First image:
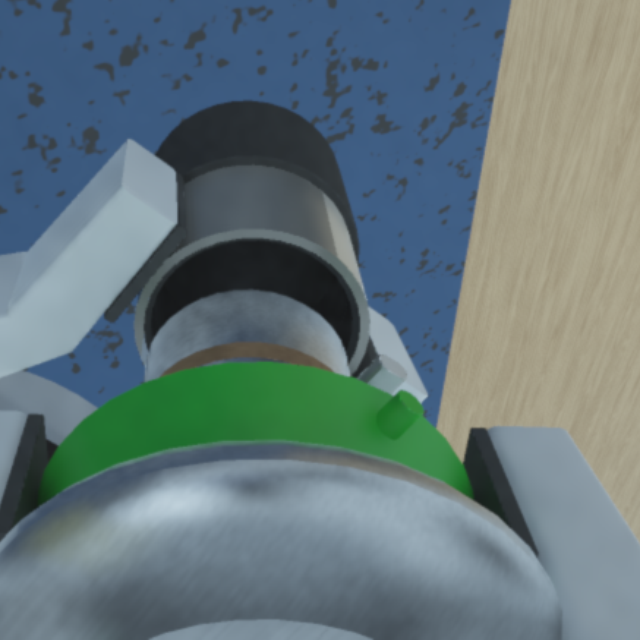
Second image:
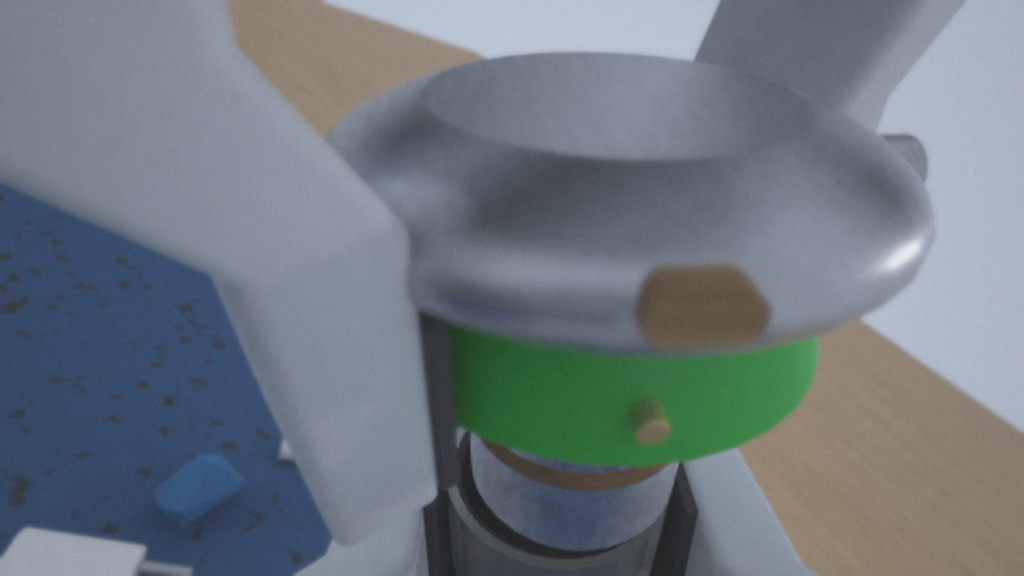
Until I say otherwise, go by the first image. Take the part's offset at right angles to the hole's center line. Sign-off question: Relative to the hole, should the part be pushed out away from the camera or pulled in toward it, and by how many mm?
In toward the camera, 3.6 mm
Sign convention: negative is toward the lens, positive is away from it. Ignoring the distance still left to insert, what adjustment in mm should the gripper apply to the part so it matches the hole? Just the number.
-3.6
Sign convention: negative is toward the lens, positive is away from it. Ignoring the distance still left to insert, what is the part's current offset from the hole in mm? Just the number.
3.6
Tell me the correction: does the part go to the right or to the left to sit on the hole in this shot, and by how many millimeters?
To the right, 1.1 millimeters
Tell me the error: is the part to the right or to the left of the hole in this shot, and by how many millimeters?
To the left, 1.1 millimeters
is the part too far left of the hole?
yes
